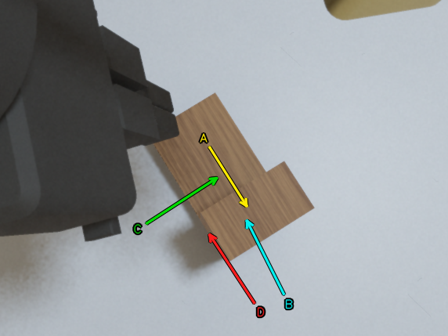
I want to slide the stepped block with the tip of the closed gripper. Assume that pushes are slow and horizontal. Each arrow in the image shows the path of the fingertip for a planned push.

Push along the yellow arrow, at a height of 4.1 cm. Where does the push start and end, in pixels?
From [209, 147] to [246, 205]

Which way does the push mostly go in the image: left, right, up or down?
down

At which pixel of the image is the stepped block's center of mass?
[236, 196]

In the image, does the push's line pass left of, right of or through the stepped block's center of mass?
Through it

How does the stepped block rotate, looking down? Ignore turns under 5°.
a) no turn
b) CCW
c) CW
a
